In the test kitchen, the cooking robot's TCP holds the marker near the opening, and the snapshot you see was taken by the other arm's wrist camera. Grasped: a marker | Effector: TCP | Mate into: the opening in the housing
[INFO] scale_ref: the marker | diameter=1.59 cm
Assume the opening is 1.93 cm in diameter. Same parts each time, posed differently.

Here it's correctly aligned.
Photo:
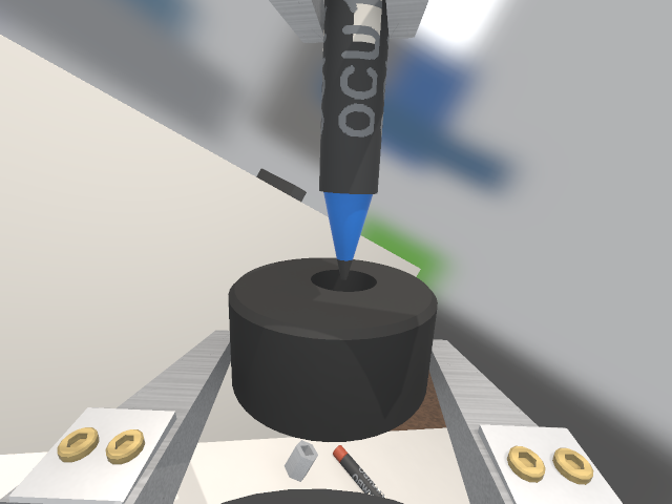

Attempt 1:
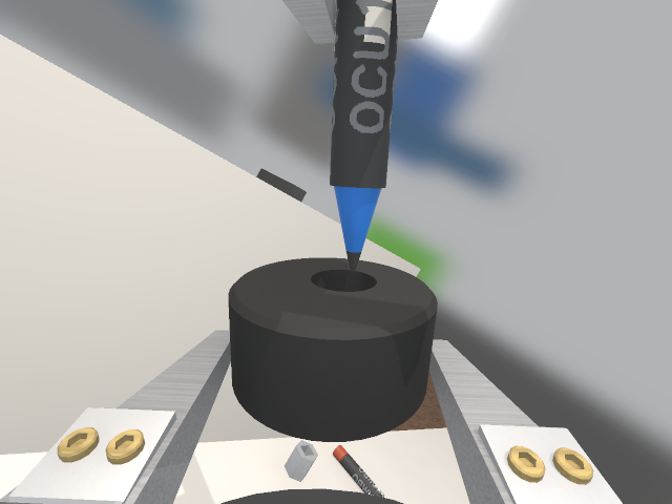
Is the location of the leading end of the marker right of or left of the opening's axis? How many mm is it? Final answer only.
right, 2.5 mm

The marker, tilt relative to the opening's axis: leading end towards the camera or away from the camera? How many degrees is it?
0°

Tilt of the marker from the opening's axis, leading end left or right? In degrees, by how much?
0°

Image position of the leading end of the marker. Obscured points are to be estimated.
(352, 270)

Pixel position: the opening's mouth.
(343, 279)

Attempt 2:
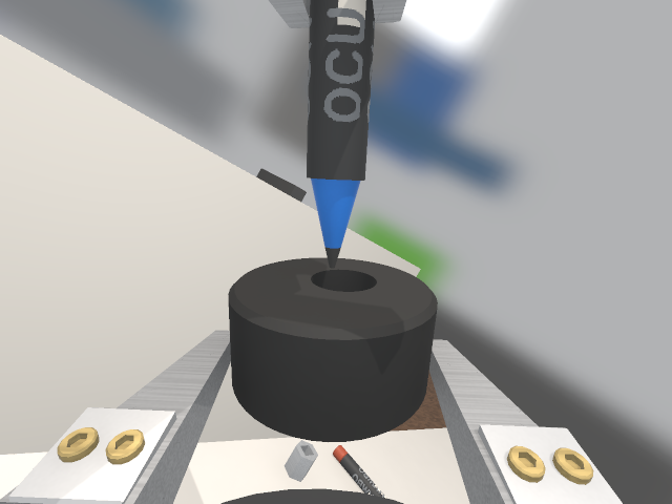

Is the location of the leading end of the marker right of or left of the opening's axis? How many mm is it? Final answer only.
left, 3.6 mm

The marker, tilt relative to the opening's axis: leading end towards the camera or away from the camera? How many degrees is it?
0°

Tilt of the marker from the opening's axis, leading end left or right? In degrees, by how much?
0°

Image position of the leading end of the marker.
(332, 267)

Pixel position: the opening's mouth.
(343, 279)

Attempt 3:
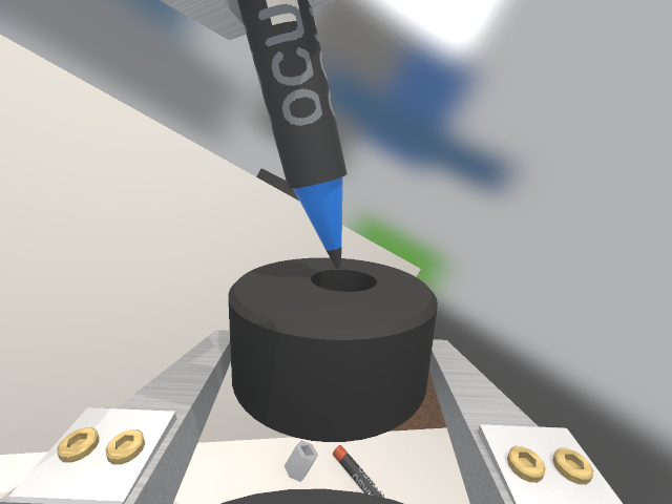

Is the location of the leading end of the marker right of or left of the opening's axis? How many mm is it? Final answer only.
left, 1.7 mm

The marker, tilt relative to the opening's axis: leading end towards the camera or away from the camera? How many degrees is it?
away, 5°

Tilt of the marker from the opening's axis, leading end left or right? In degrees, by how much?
right, 15°

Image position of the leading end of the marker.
(338, 267)

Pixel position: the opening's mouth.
(343, 279)
